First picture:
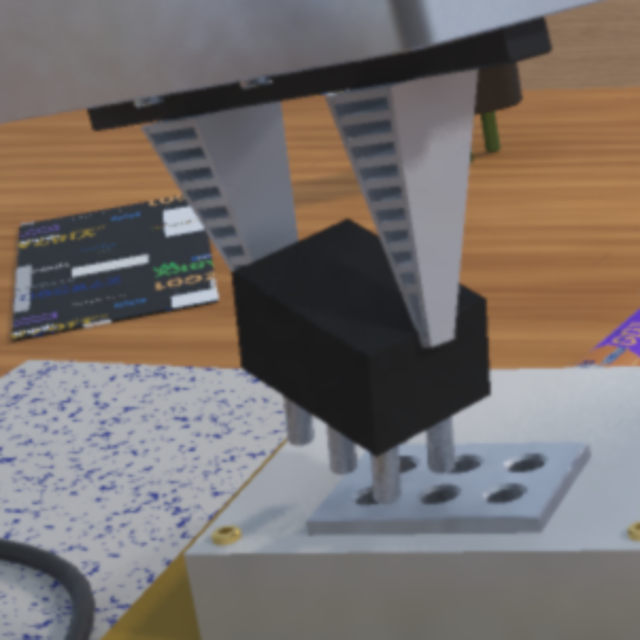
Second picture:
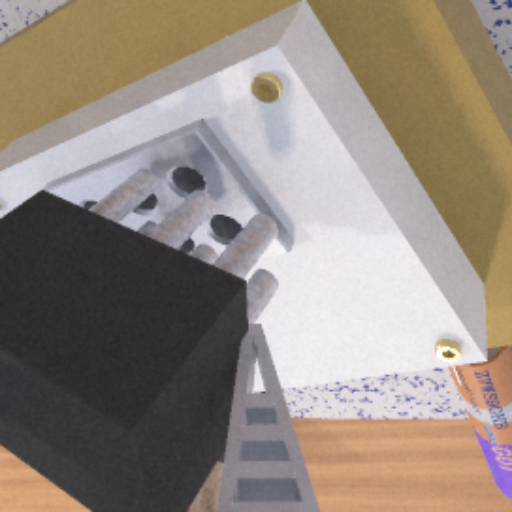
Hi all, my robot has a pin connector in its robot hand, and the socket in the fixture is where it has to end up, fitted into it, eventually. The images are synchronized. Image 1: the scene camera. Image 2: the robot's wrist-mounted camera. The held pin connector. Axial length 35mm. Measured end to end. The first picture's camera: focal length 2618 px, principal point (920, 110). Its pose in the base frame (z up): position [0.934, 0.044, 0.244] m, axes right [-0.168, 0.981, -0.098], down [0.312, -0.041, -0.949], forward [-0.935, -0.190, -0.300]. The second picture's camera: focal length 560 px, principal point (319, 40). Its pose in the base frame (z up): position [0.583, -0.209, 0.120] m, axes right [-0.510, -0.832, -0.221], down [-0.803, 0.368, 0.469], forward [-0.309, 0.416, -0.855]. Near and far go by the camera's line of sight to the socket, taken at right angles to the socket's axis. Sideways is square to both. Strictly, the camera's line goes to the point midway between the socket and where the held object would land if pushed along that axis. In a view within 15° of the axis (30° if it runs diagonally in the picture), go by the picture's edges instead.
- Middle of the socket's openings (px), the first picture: (450, 478)
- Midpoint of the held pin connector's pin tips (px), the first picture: (371, 451)
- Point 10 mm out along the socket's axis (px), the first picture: (441, 427)
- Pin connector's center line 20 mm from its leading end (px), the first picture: (363, 358)
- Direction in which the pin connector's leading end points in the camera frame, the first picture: [-0.04, 0.87, 0.49]
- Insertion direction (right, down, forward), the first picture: [0.10, 0.95, 0.30]
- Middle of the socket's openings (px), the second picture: (158, 222)
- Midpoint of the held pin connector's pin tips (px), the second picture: (205, 228)
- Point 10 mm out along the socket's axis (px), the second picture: (132, 265)
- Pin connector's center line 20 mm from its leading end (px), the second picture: (120, 319)
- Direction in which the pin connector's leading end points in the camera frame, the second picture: [0.44, -0.38, 0.81]
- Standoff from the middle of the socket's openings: 5.2 mm
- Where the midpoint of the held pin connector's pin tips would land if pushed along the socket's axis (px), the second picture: (217, 206)
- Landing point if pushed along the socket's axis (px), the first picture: (375, 478)

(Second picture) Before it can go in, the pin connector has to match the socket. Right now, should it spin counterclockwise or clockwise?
counterclockwise

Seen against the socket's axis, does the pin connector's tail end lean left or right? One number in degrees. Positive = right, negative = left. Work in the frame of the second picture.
-14

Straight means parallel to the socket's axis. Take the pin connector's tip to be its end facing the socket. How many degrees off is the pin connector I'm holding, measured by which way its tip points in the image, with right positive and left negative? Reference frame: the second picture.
14°

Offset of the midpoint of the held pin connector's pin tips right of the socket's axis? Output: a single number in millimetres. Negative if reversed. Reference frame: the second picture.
7.8

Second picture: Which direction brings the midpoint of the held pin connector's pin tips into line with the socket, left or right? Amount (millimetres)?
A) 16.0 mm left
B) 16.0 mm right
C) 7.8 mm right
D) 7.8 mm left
D

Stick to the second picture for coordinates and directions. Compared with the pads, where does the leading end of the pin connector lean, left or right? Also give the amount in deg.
26° right

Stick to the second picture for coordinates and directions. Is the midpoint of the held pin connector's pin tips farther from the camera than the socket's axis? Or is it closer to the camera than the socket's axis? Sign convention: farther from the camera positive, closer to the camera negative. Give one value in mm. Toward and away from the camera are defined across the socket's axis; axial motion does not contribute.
-11.8

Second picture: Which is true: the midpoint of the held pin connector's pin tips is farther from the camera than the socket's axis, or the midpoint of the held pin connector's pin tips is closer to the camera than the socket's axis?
Closer
